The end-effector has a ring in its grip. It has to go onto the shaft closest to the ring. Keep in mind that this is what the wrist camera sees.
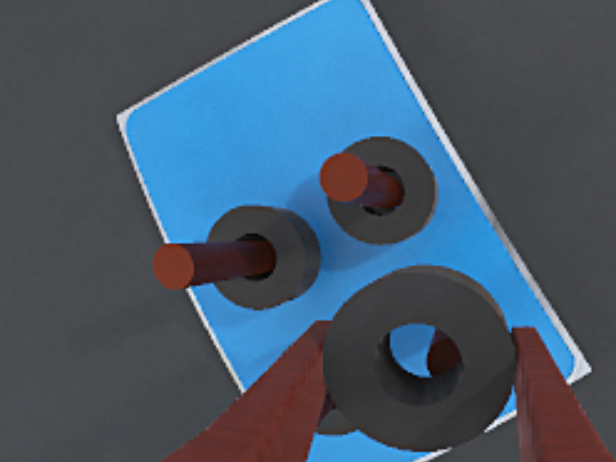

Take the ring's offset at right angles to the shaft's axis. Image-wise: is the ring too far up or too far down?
Too far up
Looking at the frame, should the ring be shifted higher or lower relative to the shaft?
Lower
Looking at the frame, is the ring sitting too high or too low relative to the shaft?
Too high
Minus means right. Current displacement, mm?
4 mm
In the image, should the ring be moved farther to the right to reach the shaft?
Yes
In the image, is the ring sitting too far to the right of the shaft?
No
